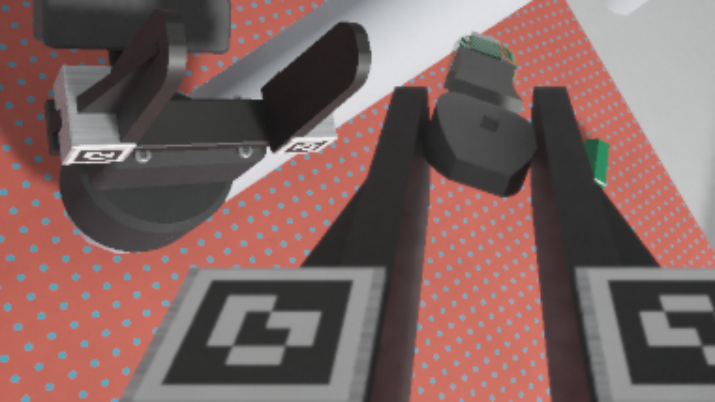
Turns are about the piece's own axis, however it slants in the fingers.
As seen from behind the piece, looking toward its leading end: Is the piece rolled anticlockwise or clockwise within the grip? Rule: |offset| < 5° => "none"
Clockwise

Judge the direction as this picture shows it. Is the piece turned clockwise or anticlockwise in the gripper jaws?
Clockwise

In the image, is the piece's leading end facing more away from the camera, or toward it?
Away

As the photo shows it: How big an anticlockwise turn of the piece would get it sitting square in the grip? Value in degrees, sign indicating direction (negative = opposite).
+19

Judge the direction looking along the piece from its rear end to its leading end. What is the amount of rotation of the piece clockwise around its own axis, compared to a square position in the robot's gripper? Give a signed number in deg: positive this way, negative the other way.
+19
